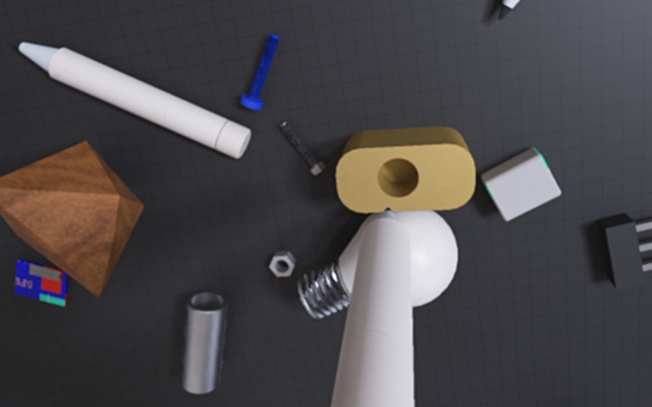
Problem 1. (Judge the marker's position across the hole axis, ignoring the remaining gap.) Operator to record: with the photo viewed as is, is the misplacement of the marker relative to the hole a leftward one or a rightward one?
Leftward
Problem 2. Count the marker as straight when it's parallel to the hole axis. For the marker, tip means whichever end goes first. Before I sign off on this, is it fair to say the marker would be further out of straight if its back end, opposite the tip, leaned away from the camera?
Yes
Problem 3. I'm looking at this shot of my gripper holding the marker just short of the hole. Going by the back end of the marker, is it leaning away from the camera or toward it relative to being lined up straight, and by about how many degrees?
Away from the camera, 2°
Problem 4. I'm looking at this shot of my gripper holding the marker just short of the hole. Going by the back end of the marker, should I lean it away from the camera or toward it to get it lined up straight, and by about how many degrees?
Toward the camera, 2°
